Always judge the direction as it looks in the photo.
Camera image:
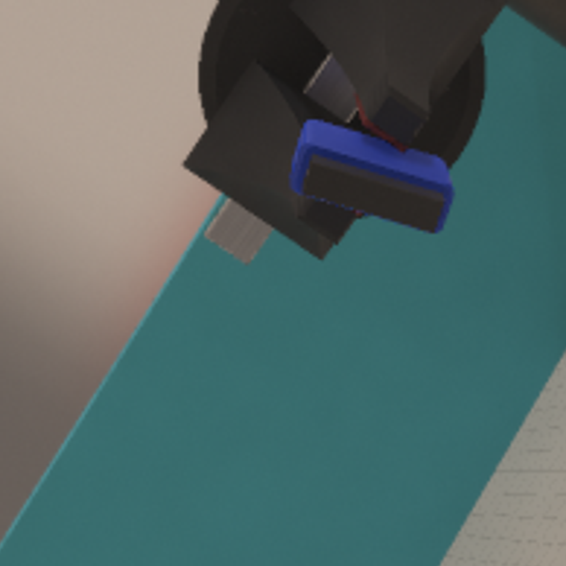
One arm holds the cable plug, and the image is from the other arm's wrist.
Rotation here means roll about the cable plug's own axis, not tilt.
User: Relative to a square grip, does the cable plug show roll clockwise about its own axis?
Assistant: no
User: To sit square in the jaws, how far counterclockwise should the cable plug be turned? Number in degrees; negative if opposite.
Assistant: -17.9
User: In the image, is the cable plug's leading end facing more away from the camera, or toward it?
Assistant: toward
